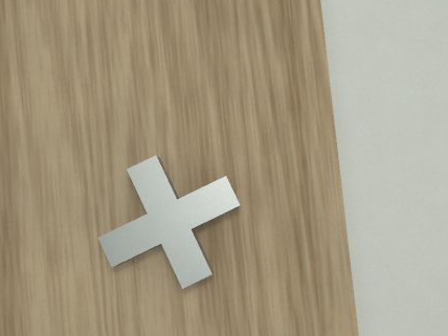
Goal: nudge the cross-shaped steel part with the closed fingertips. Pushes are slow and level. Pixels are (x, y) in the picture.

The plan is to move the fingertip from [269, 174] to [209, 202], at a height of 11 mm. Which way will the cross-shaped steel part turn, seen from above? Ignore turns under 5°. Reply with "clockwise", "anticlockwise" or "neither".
neither
